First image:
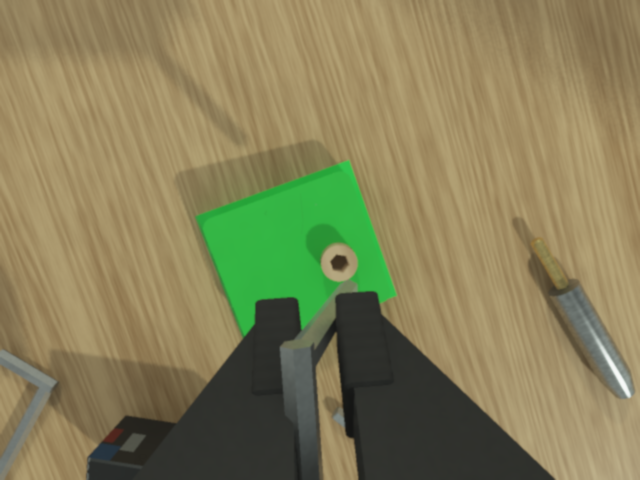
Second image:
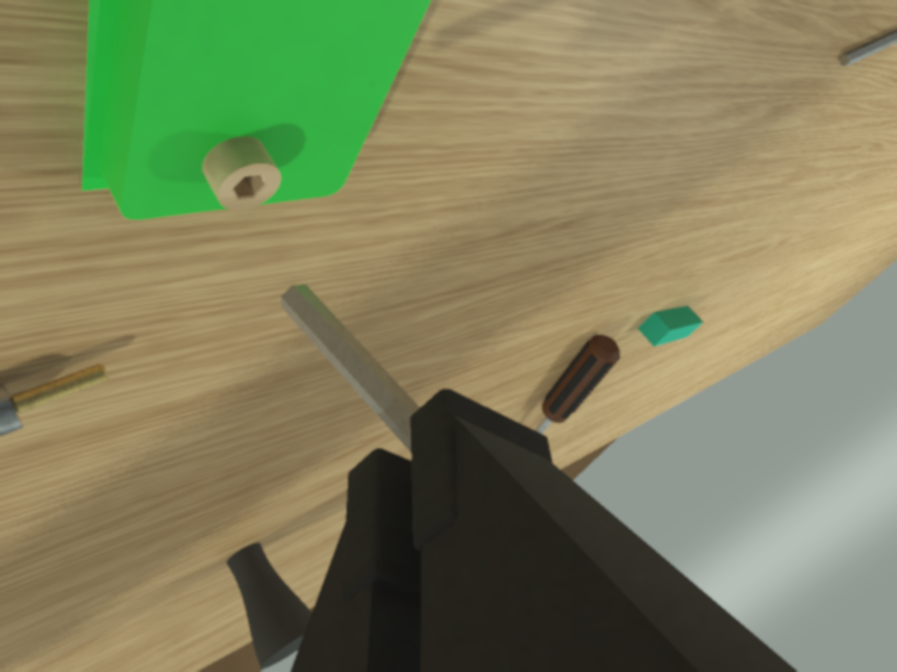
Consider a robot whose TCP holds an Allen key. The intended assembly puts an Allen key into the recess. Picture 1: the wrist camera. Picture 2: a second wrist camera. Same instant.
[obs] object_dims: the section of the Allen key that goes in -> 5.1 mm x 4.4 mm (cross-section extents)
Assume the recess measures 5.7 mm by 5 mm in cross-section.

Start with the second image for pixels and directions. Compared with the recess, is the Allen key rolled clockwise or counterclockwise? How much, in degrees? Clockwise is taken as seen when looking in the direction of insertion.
16° clockwise
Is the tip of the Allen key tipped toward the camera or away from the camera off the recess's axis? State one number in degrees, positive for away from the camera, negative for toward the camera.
6
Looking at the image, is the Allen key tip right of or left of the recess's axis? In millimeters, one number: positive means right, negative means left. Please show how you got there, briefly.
Tip at (292, 294), recess at (250, 187)
Gap along the axis ≈ 21.8 mm
Pushed straight in, it lands at (232, 189)
Its miss has a component of 16.3 px left
Scale that way ≈ 6.19 px/mm
Offset = 16.3 / 6.19 = 2.6 mm
=> -2.6
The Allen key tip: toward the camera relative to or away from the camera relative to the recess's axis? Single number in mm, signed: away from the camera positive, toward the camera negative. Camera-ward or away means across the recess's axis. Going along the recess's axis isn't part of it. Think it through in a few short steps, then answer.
Tip at (292, 294), recess at (250, 187)
Gap along the axis ≈ 21.8 mm
Pushed straight in, it lands at (232, 189)
Its miss has a component of 6.0 px toward the camera
Scale that way ≈ 3.77 px/mm
Offset = 6.0 / 3.77 = 1.6 mm
=> -1.6
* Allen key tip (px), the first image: (349, 288)
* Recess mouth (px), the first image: (339, 263)
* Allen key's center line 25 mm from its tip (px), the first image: (333, 310)
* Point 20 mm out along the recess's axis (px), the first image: (344, 276)
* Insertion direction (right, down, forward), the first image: [-0.03, -0.10, 0.99]
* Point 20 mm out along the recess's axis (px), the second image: (304, 281)
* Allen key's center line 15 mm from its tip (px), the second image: (352, 360)
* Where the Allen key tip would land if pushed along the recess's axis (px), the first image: (343, 272)
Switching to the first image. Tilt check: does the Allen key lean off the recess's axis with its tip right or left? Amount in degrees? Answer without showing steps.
12° right
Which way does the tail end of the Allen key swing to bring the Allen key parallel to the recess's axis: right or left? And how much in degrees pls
12° right
